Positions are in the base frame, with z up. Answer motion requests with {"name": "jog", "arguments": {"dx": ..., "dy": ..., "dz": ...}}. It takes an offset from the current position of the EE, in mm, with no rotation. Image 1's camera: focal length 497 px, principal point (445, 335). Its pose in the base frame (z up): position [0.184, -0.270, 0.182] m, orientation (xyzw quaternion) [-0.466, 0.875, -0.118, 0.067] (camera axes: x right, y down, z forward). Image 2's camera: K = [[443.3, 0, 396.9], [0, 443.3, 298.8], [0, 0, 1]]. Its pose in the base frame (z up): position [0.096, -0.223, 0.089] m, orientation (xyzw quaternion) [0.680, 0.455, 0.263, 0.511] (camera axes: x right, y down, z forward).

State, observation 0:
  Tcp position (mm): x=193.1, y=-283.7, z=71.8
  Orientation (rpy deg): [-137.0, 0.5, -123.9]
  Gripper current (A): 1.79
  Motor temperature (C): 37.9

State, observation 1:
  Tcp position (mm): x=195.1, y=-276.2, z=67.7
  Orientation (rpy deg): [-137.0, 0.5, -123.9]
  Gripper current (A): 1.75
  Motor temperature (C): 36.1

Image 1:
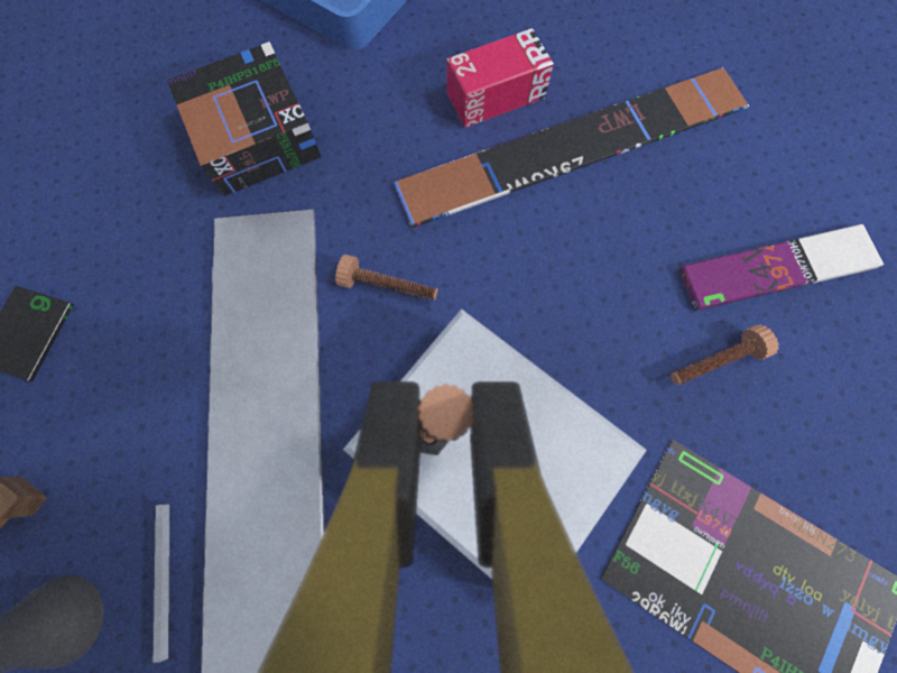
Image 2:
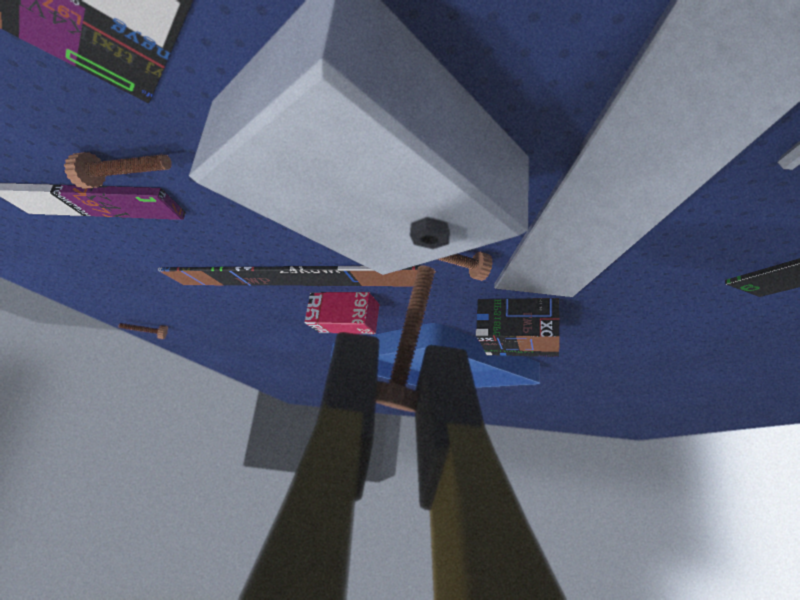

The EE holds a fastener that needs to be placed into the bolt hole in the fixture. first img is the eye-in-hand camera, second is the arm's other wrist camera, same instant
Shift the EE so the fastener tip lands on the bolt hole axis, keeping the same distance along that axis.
{"name": "jog", "arguments": {"dx": 0.0, "dy": 0.0, "dz": 0.0}}

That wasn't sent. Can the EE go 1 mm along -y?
{"name": "jog", "arguments": {"dx": 0.0, "dy": -1.0, "dz": 0.0}}

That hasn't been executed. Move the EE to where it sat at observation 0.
{"name": "jog", "arguments": {"dx": -2.0, "dy": -7.5, "dz": 4.1}}

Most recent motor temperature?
36.1 C
